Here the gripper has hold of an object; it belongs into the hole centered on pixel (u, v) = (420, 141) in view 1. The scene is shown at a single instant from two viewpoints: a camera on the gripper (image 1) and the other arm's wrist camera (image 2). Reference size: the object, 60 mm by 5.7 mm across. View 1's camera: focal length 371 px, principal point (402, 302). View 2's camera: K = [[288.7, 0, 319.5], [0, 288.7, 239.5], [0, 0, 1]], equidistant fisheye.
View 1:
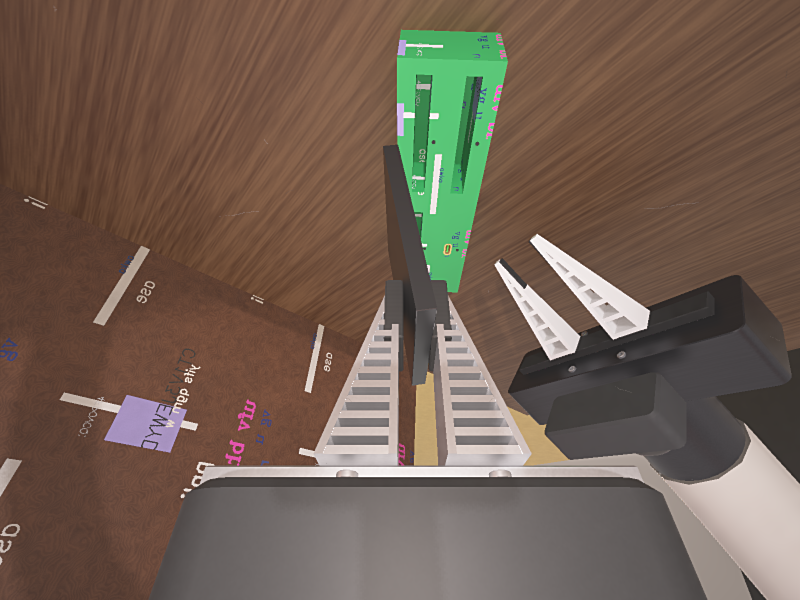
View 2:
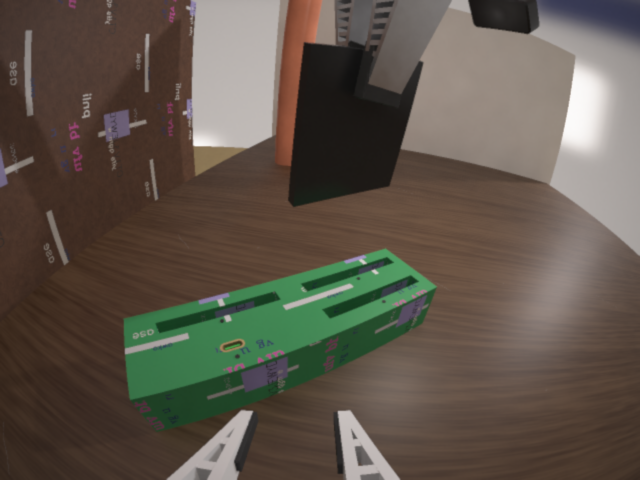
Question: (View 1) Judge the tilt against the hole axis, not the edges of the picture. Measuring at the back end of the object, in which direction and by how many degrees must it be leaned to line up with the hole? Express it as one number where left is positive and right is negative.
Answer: +12°
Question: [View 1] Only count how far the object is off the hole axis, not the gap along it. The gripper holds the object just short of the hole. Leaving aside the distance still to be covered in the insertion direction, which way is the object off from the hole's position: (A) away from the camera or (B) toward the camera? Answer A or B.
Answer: A
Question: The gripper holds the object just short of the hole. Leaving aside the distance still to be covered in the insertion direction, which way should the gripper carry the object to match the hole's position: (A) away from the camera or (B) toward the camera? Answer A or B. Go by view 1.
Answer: B
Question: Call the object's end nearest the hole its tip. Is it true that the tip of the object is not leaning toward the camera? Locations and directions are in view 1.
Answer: No
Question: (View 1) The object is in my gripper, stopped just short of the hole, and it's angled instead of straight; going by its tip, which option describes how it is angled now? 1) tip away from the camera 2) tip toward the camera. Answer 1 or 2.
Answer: 2
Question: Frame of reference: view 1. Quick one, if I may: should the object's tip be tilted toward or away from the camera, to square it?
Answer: Away
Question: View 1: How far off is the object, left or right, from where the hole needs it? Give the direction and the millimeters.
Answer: 11.1 mm left
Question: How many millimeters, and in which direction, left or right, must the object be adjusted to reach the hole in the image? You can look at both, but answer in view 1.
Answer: 11.1 mm, right
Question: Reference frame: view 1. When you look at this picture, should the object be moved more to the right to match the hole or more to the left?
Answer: right
